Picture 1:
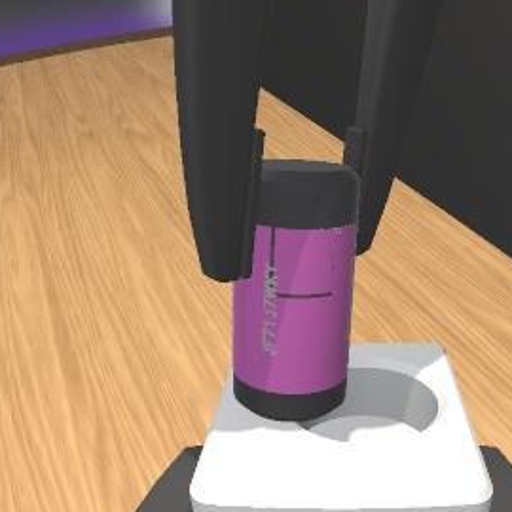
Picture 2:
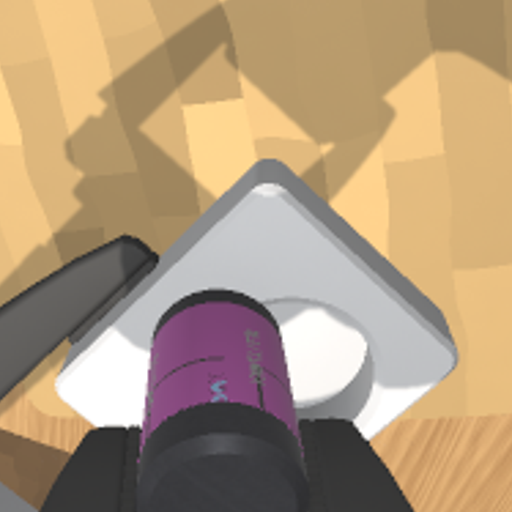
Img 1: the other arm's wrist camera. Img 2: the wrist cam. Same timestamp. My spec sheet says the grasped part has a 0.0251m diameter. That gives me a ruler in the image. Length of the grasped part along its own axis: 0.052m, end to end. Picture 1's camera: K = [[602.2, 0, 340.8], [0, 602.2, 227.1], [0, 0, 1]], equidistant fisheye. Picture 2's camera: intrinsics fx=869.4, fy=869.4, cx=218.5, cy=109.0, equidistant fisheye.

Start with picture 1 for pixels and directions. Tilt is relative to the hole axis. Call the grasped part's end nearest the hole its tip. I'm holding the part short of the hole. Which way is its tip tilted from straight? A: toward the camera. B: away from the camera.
A
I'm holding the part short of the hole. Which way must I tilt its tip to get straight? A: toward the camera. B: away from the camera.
B
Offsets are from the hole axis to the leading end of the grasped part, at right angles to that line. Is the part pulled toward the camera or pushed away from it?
pulled
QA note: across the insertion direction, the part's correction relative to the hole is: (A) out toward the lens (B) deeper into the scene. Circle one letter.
B
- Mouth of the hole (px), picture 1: (364, 395)
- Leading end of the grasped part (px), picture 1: (289, 398)
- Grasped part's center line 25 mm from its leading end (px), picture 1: (292, 293)
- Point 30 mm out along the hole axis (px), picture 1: (366, 272)
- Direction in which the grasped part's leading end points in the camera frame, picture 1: [-0.06, 0.98, 0.21]
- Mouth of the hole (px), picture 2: (289, 382)
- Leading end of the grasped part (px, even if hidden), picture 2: (216, 342)
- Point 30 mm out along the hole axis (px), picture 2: (291, 472)
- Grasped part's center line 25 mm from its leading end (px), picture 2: (219, 412)
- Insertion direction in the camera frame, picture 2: [0.06, -0.23, 0.97]
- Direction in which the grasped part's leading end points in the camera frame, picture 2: [-0.02, -0.22, 0.97]
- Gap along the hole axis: 1.0 mm
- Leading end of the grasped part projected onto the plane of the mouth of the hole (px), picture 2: (217, 340)
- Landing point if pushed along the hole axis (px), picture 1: (289, 402)
